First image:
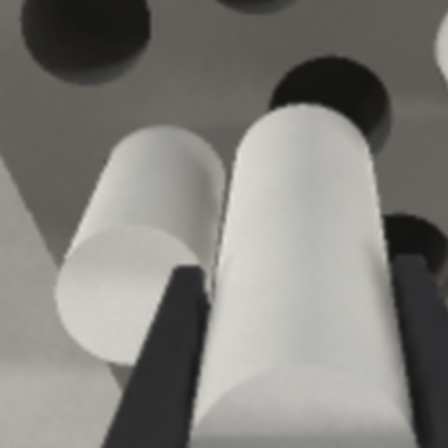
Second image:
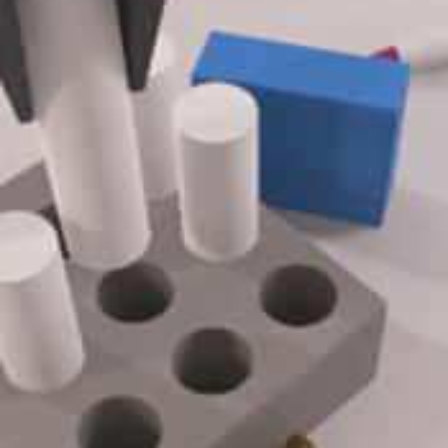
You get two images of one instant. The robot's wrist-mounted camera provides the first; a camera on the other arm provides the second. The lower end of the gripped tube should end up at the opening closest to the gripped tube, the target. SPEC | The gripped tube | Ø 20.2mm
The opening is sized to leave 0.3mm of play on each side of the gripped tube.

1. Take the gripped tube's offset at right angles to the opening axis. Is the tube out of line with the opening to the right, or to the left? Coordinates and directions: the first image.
left
